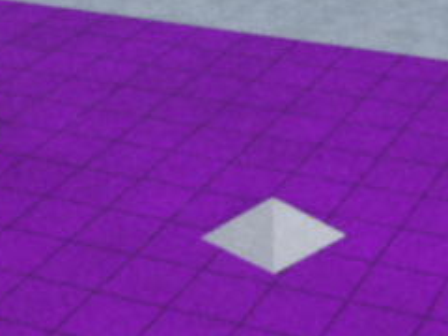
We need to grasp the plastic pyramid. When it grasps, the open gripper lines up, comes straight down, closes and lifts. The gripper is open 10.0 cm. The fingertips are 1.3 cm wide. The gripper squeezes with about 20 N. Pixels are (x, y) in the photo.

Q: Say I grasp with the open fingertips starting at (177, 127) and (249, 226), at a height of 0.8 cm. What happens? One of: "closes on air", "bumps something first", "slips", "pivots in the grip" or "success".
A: bumps something first
